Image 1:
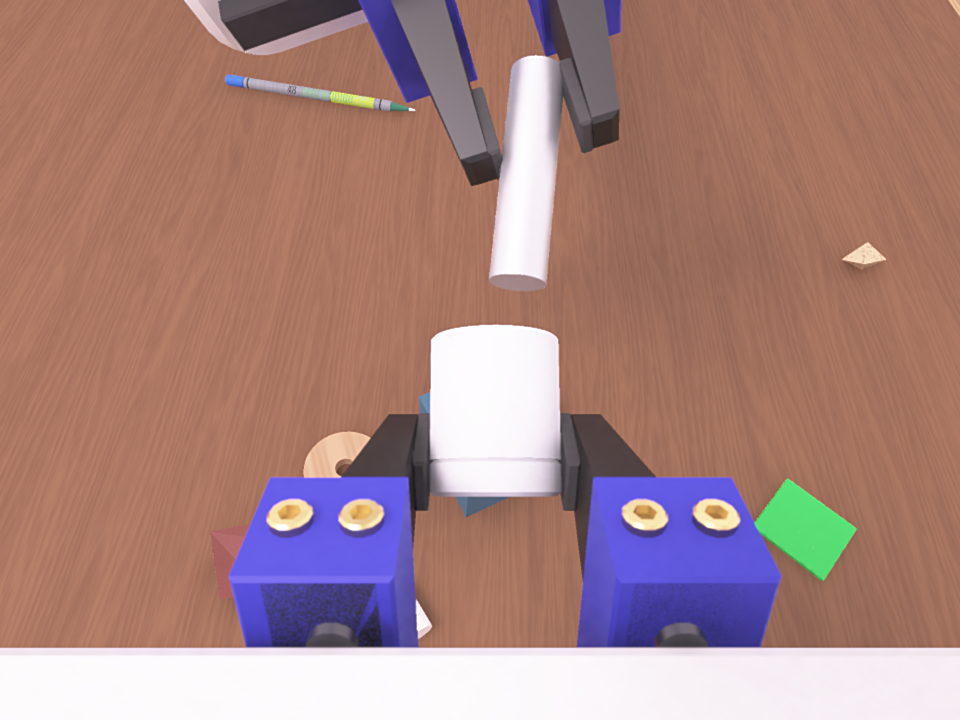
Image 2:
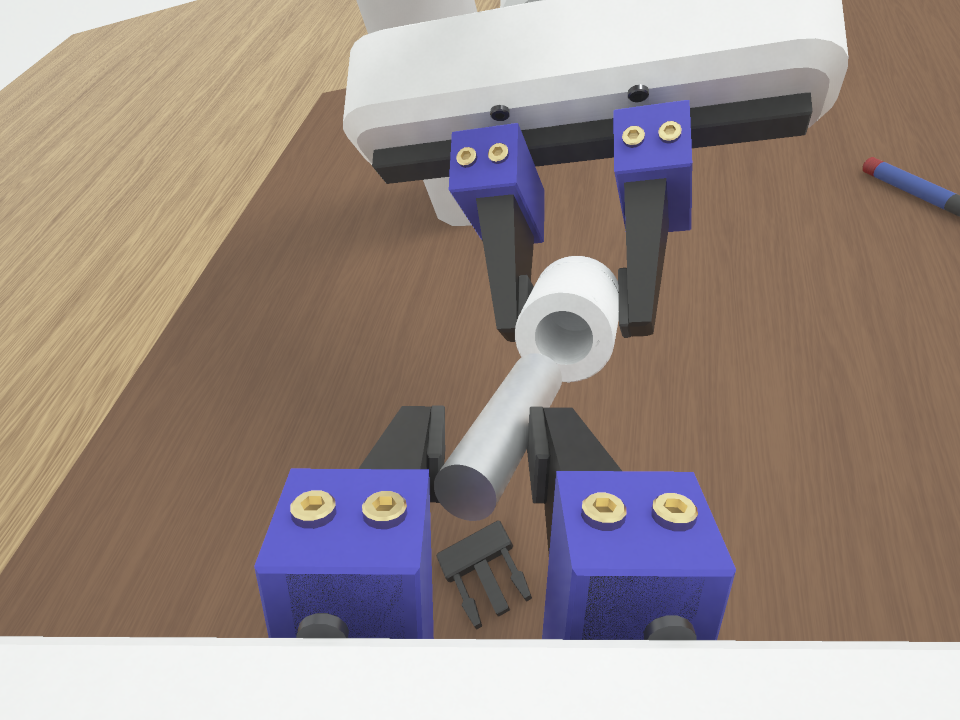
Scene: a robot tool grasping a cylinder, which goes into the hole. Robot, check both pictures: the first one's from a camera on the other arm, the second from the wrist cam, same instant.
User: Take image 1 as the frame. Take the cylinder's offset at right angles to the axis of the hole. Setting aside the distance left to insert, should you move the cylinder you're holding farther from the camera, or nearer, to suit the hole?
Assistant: Nearer
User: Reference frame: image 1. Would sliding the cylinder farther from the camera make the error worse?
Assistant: Yes
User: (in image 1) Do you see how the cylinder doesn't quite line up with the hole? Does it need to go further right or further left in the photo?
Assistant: It needs to go further left.
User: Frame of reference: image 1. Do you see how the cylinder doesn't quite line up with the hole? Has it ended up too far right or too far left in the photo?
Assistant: It's ended up too far right.
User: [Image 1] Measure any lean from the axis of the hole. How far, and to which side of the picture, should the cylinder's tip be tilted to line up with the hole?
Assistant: 6.0° to the right
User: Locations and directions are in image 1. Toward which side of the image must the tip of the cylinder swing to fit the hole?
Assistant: Right
